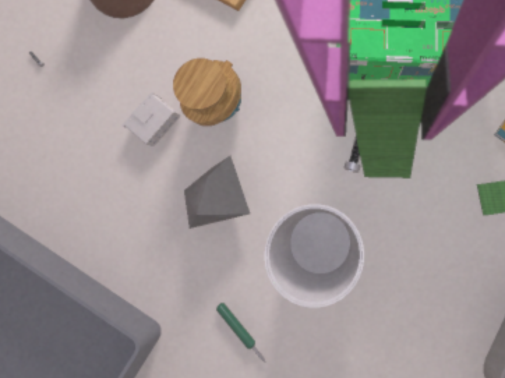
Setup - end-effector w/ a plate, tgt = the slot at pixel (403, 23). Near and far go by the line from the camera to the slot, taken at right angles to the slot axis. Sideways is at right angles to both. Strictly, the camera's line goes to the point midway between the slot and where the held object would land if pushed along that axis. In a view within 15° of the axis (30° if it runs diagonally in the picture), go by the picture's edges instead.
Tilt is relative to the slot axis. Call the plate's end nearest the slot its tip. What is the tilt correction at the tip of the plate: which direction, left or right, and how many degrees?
Left, 11.6°

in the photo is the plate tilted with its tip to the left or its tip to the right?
right

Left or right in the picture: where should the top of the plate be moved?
Right

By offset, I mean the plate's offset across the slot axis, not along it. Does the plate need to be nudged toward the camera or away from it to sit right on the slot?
Away from it

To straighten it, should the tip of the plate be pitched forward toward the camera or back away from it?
The tip should be pitched back away from the camera.

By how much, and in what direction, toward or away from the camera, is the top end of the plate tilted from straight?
8.2° away from the camera
